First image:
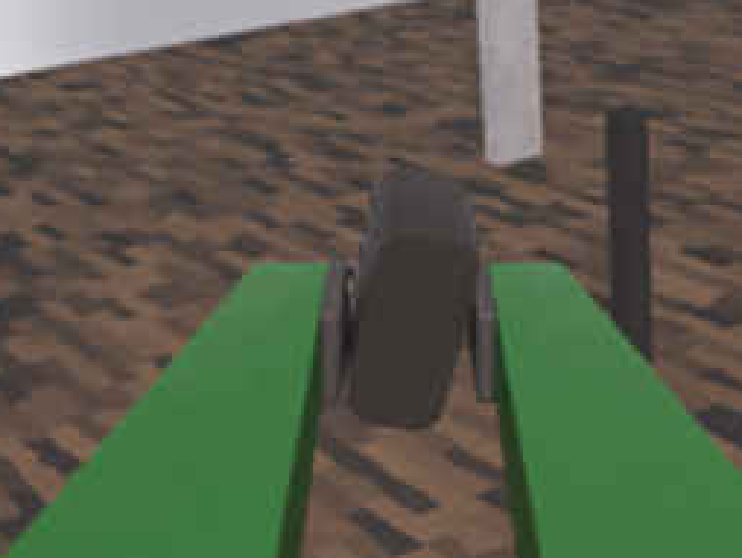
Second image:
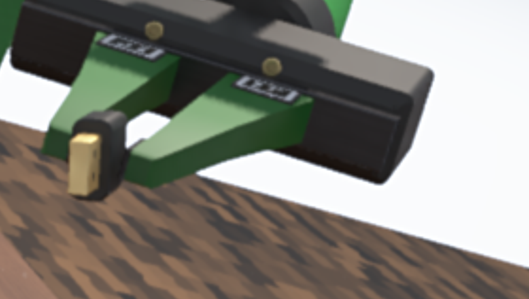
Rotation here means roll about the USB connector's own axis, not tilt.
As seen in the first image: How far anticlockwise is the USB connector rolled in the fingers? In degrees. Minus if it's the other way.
-13
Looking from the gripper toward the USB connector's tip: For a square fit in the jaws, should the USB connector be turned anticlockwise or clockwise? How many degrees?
Anticlockwise, 13°
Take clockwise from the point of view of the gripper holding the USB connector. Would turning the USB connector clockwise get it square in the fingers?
No
